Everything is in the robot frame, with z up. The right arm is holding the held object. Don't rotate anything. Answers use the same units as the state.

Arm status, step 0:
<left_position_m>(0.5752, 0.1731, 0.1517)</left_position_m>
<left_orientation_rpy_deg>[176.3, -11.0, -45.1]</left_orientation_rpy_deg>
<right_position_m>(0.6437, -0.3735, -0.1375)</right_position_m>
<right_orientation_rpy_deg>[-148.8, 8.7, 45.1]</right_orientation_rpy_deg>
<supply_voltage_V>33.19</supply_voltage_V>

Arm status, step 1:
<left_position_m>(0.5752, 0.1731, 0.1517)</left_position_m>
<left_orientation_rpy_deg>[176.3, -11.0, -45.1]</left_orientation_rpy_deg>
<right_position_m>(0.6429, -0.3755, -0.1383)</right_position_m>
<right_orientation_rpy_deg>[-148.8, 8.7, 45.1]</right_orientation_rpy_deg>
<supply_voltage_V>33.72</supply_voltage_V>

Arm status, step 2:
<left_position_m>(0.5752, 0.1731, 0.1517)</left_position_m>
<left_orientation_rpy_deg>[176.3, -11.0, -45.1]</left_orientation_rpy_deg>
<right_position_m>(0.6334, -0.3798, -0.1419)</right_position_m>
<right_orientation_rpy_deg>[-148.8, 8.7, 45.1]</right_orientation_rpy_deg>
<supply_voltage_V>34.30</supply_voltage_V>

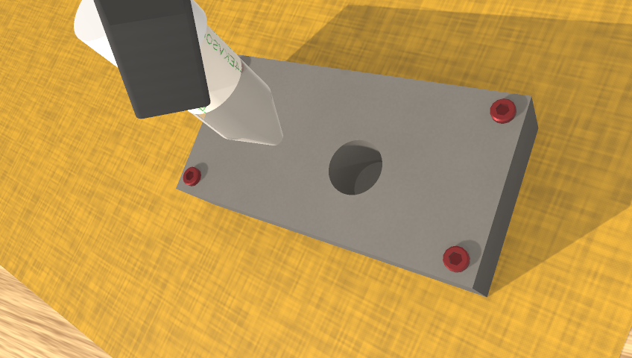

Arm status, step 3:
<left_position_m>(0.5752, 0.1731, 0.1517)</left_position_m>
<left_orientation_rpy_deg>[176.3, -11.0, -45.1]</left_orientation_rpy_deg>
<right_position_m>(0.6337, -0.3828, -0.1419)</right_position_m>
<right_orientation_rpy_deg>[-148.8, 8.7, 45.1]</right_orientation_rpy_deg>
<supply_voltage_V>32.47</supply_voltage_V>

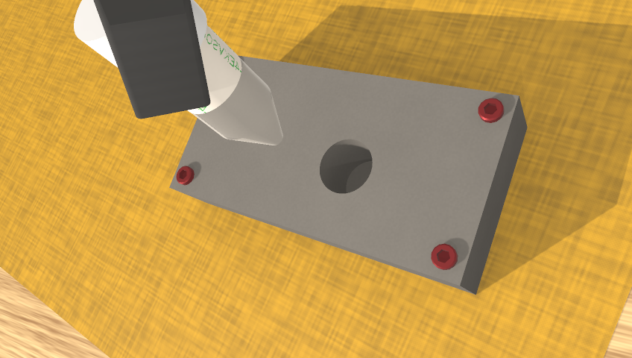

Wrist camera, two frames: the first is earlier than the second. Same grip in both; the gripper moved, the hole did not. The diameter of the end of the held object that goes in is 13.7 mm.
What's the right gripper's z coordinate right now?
-0.1419

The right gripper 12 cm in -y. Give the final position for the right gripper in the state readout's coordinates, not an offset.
(0.6337, -0.5028, -0.1419)

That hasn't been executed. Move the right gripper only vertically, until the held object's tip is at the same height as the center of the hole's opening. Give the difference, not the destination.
(0.0000, 0.0000, -0.0409)
